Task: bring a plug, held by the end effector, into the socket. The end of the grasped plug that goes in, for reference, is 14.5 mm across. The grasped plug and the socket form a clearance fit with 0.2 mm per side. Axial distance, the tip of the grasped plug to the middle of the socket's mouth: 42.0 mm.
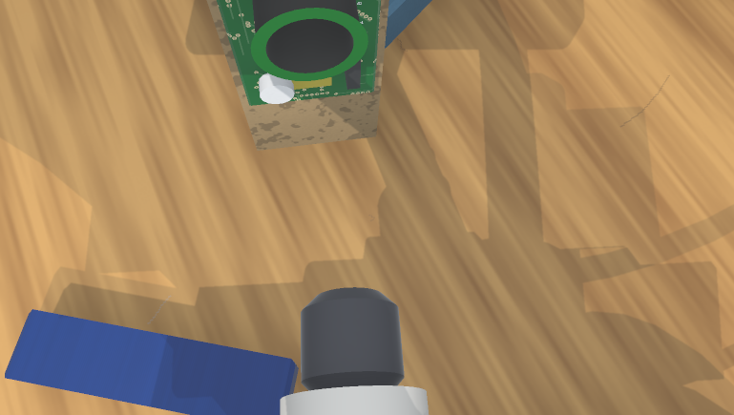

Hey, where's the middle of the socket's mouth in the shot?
(310, 47)
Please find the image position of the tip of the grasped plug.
(349, 297)
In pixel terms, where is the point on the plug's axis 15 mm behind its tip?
(354, 404)
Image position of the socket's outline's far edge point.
(313, 72)
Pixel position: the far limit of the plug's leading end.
(349, 306)
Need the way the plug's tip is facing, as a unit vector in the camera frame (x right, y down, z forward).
[-0.05, -0.89, 0.46]
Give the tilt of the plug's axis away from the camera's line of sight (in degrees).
74°
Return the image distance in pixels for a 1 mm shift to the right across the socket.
5.9
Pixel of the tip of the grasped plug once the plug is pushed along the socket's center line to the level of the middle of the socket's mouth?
(317, 63)
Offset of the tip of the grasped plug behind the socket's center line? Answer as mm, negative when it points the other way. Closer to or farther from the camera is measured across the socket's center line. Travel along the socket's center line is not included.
4.8
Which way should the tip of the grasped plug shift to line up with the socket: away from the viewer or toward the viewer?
toward
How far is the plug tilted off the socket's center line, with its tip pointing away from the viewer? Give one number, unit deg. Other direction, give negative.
5
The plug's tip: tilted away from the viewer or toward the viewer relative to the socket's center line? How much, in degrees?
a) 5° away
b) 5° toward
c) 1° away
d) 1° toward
a
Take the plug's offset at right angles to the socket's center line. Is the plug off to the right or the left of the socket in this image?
The right
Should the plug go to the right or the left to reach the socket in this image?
The left
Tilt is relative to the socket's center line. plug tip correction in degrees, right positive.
-5
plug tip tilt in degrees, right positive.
5
